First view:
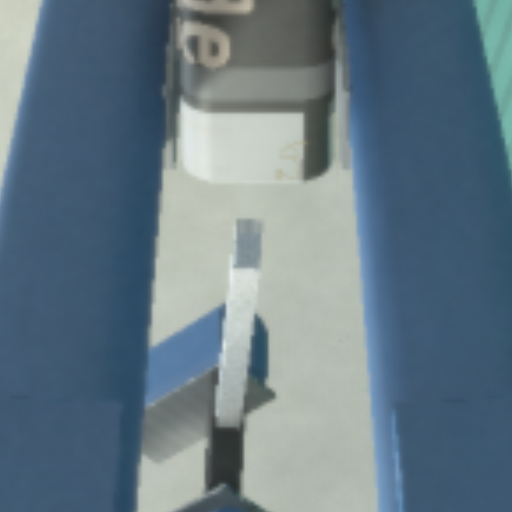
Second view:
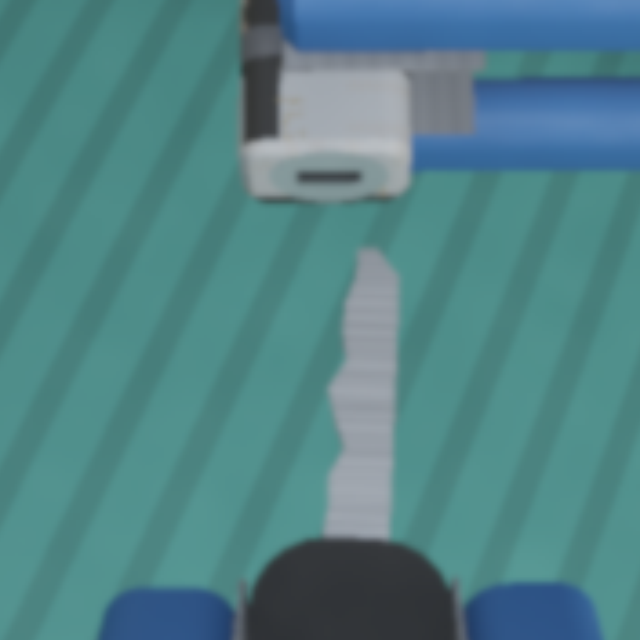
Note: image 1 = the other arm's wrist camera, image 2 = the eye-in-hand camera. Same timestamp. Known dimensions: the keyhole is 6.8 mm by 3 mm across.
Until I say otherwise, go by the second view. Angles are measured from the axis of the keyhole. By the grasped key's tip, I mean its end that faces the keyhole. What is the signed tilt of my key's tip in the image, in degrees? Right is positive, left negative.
3.4°

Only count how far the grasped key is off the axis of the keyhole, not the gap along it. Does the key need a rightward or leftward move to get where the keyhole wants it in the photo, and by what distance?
Leftward, 4 mm

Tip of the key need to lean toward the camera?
Yes
